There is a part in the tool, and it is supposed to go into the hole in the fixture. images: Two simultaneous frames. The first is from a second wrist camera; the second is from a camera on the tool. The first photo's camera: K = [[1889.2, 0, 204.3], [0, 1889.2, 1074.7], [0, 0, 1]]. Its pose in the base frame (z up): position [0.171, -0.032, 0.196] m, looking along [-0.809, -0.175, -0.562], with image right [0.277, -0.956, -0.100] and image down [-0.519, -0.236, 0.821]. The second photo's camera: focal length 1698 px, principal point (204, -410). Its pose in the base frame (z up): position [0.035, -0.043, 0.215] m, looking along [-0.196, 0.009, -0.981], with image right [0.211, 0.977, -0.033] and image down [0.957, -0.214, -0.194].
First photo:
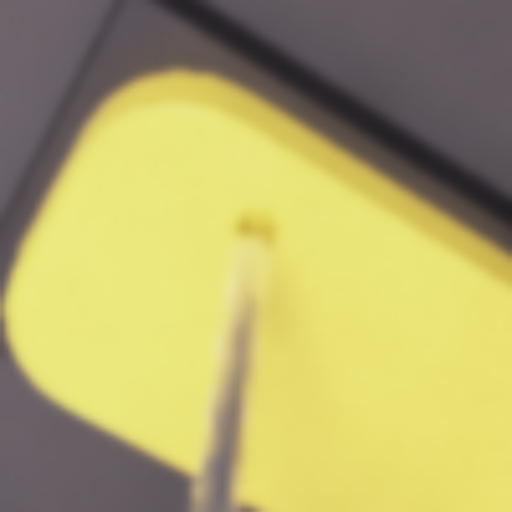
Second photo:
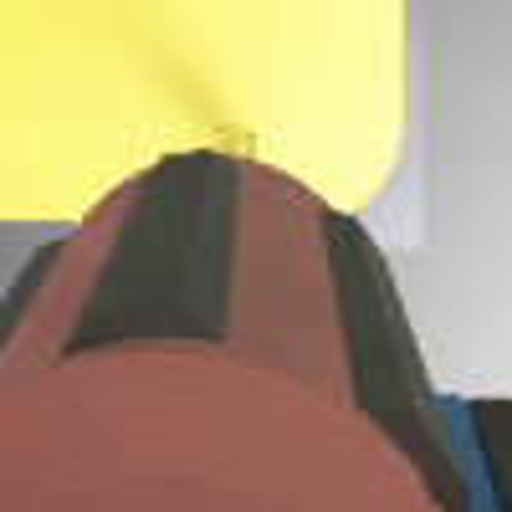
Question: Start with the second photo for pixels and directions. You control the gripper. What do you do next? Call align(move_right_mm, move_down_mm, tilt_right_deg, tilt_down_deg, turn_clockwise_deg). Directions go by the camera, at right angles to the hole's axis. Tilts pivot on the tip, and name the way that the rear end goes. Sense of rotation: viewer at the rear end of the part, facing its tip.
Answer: align(0.0, 0.1, 0, 0, 0)
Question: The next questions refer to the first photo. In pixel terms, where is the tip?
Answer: (252, 253)
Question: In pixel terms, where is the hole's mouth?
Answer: (256, 231)
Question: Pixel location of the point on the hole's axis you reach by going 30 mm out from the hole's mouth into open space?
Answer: (229, 410)
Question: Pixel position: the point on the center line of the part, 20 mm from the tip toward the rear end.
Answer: (235, 371)
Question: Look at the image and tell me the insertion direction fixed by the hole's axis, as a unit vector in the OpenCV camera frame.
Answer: [0.10, -0.82, 0.56]
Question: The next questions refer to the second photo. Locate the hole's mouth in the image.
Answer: (235, 145)
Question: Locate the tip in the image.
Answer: (234, 149)
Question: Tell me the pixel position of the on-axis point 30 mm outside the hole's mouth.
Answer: (230, 184)
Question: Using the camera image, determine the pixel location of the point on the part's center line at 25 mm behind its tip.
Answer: (230, 183)
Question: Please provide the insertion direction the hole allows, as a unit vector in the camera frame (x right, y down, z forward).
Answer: [0.03, 0.19, 0.98]
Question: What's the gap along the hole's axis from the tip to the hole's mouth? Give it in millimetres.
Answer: 3.9 mm
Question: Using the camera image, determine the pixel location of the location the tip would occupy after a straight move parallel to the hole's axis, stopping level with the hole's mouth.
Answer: (235, 144)
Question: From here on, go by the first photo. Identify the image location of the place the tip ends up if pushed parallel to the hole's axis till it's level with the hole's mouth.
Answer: (256, 231)
